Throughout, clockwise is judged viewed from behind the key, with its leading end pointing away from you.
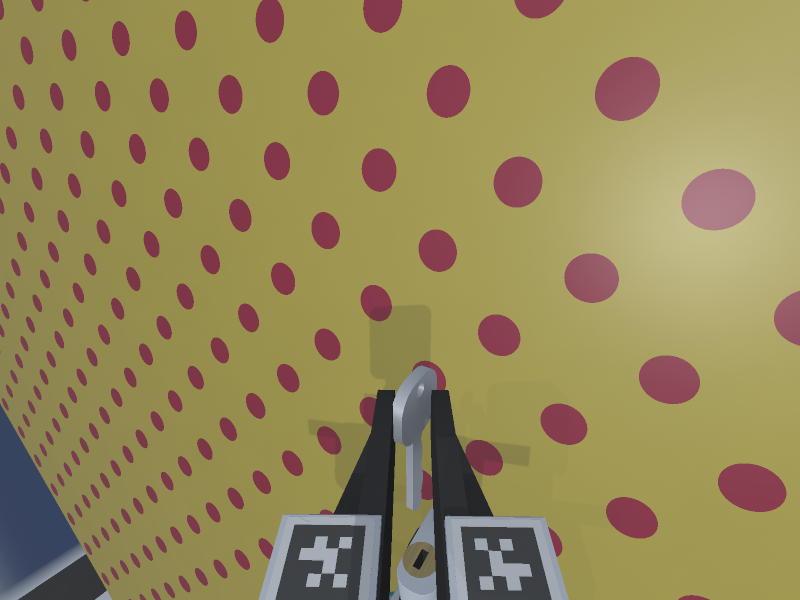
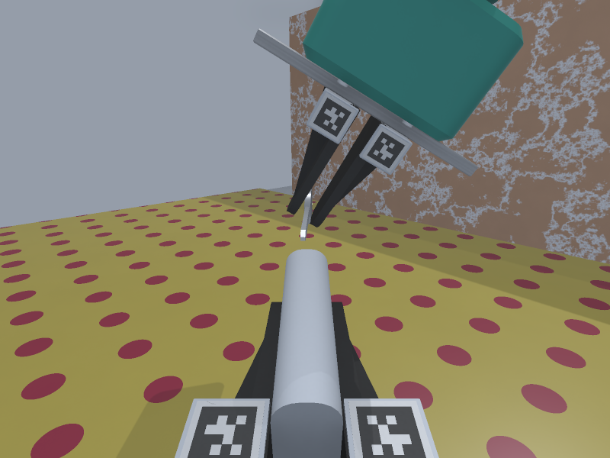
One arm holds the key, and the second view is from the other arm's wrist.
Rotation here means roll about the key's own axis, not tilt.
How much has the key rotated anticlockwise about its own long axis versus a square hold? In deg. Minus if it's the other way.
-29.5
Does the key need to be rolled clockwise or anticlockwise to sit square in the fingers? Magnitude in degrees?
Anticlockwise, 29.5°
